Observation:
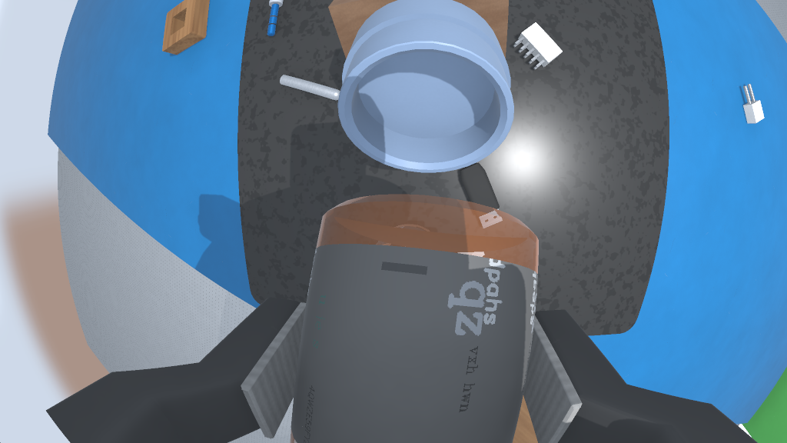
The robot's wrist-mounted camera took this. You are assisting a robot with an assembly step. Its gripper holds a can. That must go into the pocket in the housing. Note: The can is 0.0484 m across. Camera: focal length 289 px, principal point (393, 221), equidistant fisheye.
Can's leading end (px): (430, 231)
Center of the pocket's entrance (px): (425, 120)
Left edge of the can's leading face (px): (337, 221)
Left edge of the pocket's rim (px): (351, 121)
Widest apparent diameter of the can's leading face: 196 px
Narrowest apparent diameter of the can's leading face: 54 px
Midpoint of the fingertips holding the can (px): (415, 337)
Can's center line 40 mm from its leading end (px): (406, 405)
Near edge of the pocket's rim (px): (425, 55)
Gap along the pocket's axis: 44.6 mm
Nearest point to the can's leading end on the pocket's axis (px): (421, 244)
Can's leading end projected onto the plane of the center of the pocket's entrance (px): (432, 103)

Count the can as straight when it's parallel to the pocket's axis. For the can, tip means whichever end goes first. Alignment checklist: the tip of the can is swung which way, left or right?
right

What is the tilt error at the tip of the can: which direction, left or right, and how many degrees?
Right, 4.2°

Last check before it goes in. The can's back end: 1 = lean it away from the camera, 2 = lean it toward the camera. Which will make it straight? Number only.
2

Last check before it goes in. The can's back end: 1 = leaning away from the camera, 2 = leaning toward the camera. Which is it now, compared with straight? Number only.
1

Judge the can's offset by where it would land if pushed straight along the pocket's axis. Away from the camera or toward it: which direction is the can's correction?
Away from the camera.
